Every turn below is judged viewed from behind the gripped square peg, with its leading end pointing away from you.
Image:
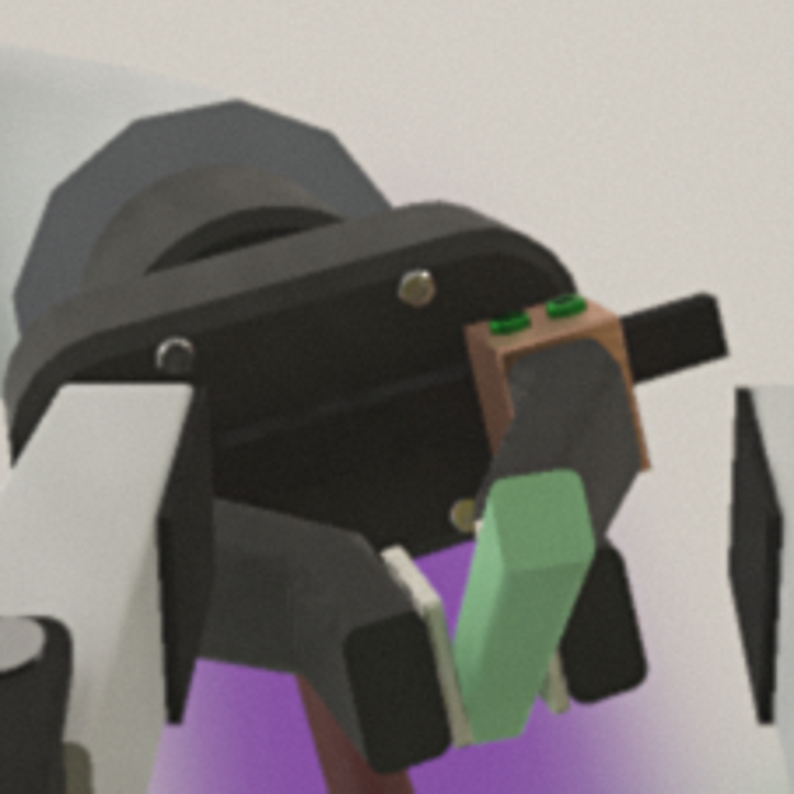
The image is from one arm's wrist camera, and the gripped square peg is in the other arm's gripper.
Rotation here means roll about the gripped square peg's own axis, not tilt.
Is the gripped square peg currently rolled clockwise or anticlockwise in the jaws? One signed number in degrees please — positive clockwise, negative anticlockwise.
-9
